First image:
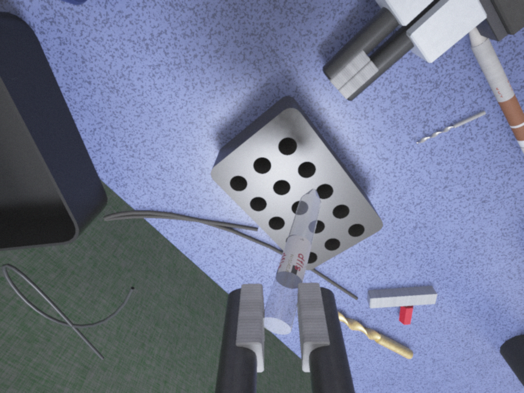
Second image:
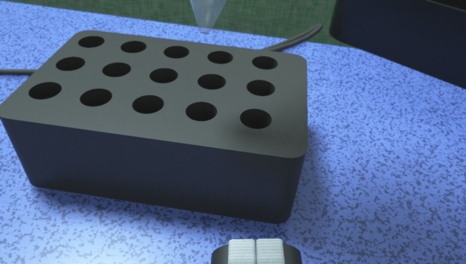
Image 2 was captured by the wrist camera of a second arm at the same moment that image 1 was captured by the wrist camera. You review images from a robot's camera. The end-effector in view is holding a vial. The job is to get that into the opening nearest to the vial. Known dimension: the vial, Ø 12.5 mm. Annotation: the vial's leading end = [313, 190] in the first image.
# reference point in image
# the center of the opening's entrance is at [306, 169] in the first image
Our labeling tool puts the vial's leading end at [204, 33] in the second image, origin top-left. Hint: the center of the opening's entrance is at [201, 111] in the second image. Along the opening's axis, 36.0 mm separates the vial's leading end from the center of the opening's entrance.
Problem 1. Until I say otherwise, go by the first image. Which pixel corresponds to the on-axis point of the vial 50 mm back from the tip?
[296, 252]
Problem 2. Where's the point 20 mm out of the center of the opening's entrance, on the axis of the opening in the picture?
[310, 182]
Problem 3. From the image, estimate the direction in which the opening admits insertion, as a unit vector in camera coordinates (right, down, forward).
[0.02, -0.49, 0.87]
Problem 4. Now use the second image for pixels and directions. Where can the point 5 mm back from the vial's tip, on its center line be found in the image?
[205, 18]
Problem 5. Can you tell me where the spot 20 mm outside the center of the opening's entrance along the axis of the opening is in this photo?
[201, 69]
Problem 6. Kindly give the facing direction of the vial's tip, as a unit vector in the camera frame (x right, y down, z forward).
[-0.12, 0.92, 0.36]
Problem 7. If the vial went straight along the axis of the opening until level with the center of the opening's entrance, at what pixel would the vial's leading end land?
[204, 113]
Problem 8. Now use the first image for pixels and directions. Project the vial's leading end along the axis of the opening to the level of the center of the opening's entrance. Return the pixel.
[307, 167]
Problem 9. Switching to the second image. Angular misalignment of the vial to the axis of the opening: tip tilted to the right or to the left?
Left
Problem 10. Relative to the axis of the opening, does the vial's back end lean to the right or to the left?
Right
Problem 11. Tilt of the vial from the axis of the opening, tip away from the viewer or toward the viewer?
Toward
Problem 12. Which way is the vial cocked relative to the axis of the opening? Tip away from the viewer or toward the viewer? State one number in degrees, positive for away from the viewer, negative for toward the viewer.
-19
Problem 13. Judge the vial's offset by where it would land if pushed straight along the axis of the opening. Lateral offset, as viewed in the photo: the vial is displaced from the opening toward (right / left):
Right
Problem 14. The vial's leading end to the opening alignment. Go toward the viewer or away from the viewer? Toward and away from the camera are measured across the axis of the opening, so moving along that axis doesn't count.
Away
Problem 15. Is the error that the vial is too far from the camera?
No
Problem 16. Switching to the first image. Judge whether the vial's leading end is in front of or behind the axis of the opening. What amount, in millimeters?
In front, 2.0 mm
